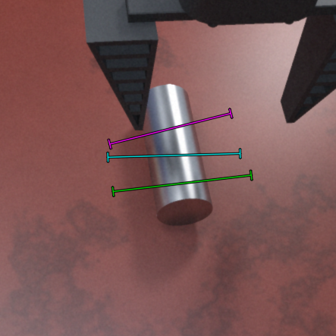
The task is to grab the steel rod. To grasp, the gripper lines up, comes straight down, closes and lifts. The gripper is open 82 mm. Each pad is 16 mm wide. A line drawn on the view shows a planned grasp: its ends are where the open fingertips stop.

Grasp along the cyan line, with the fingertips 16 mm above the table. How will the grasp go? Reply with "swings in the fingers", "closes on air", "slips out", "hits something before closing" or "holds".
holds
